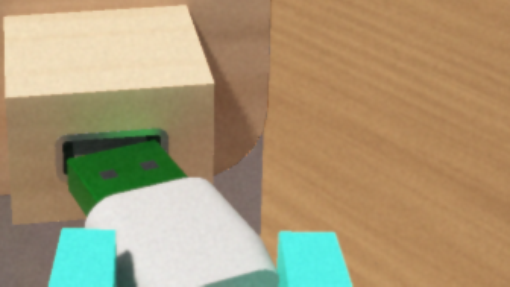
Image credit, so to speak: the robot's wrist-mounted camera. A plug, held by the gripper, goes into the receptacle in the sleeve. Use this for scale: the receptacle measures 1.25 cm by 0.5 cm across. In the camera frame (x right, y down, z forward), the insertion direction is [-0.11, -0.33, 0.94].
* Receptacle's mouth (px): (112, 155)
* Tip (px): (112, 164)
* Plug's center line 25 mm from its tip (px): (198, 275)
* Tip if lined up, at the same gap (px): (113, 163)
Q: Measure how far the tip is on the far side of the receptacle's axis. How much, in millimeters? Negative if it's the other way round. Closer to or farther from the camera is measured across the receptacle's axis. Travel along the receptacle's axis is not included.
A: 0.1
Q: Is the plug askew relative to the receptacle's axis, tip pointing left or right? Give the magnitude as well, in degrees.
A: Left, 16°
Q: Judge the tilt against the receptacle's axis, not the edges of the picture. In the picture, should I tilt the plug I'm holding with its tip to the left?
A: No
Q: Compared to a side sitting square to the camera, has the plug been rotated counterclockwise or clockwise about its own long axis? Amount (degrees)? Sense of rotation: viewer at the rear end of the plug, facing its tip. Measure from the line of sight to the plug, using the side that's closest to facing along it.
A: Clockwise, 32°
